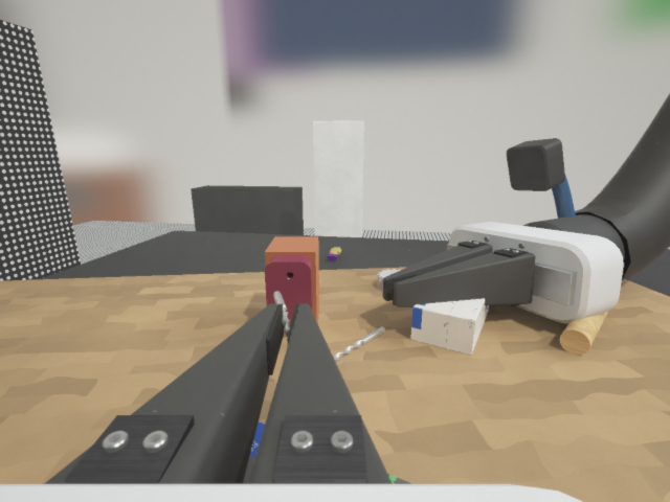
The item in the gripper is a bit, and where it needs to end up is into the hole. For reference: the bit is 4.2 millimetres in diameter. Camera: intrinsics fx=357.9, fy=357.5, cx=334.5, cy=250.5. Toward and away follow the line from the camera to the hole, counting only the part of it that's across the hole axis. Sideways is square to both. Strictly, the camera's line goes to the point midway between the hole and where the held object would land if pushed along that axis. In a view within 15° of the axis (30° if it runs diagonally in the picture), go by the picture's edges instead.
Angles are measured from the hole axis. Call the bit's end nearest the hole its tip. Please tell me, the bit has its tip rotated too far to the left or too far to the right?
Too far to the left.
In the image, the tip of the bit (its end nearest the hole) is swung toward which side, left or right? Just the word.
left
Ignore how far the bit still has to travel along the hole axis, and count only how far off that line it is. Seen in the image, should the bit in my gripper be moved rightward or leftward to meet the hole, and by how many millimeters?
Rightward, 3.1 mm
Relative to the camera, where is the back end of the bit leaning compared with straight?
Toward the camera
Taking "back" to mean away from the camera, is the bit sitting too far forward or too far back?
too far back
